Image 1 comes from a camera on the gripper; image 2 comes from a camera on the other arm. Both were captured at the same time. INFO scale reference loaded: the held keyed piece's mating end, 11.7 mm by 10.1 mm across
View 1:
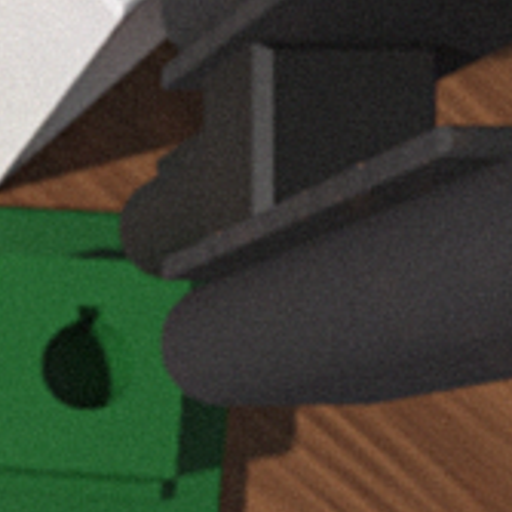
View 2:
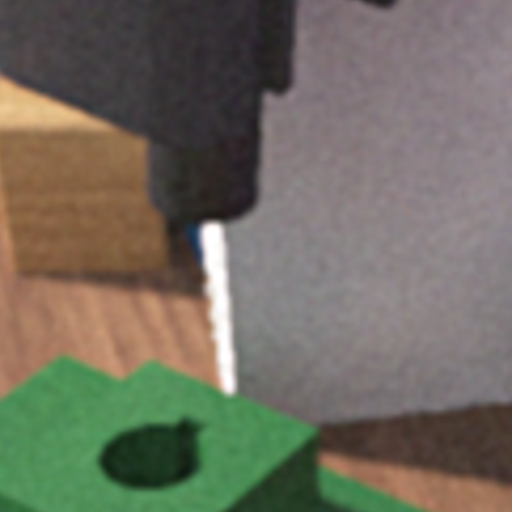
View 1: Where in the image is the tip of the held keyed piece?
[170, 228]
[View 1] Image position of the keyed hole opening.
[87, 365]
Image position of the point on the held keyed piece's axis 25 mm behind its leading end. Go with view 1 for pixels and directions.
[320, 148]
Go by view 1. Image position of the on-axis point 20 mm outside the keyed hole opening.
[146, 333]
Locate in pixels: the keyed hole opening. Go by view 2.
[152, 456]
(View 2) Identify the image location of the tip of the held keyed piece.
[203, 192]
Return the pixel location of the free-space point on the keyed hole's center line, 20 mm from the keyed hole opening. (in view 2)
[129, 271]
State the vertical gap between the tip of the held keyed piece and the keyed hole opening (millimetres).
22.9 mm
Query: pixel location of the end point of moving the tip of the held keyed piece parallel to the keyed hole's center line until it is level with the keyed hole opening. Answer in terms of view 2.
[221, 406]
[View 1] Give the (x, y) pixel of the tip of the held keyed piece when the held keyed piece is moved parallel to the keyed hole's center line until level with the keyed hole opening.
[99, 279]
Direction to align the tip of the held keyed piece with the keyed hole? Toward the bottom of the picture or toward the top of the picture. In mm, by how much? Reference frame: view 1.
down, 9.8 mm
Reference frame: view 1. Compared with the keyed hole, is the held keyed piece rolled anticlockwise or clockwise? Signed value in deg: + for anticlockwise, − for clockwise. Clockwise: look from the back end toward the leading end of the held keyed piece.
5
